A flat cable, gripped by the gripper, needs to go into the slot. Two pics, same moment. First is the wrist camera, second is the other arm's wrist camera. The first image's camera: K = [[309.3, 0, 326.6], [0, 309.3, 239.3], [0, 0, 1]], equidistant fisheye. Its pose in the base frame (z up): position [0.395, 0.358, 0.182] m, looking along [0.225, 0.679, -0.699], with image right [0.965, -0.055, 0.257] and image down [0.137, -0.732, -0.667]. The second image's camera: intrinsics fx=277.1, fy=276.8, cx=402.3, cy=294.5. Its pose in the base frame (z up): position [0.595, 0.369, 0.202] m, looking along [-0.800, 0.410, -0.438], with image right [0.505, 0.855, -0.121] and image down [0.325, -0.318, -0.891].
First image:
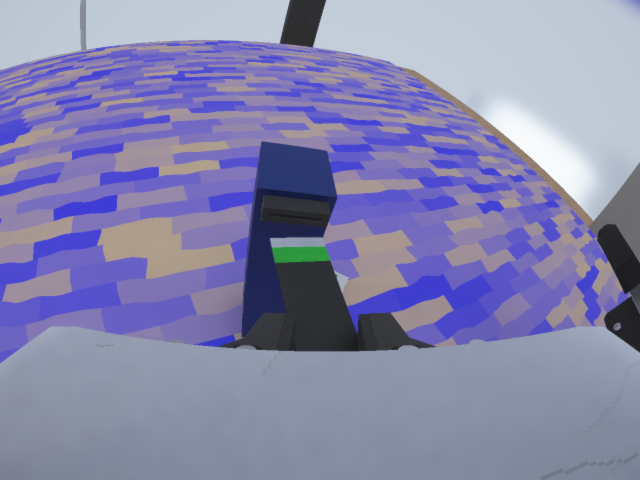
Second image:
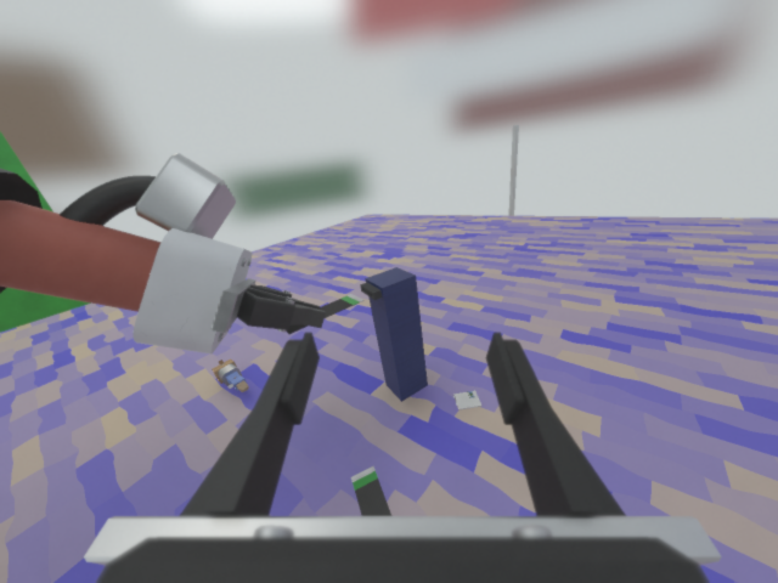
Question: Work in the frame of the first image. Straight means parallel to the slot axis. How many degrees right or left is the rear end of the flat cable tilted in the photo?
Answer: 9.1° right.

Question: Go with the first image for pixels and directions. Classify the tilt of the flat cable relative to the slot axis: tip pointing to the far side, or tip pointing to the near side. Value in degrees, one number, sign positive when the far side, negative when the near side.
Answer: -0.5

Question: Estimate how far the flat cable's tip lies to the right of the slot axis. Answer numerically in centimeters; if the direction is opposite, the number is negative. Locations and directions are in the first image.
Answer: -0.02

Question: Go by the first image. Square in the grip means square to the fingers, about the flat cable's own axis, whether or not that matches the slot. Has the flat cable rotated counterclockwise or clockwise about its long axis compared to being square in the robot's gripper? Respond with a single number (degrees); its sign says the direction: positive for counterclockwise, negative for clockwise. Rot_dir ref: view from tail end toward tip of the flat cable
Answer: -16.3

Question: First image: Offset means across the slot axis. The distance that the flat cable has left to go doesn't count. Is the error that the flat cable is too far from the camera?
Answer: Yes

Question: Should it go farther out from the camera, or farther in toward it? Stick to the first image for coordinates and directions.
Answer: Farther in toward the camera, 1.0 mm.
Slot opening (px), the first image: x=295, y=217
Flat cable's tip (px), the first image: x=296, y=238
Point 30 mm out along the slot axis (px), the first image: x=301, y=293
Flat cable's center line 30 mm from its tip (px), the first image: x=320, y=320
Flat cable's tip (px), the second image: x=357, y=297
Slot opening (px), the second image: x=367, y=292
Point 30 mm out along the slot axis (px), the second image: x=331, y=305
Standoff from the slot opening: 0.85 cm
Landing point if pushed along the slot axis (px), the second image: x=367, y=293
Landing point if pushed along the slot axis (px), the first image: x=295, y=219

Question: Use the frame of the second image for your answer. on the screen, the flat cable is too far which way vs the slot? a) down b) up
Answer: a

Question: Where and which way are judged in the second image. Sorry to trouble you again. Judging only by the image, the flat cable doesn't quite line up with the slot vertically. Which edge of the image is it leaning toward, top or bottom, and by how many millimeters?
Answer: Bottom, 0.9 mm
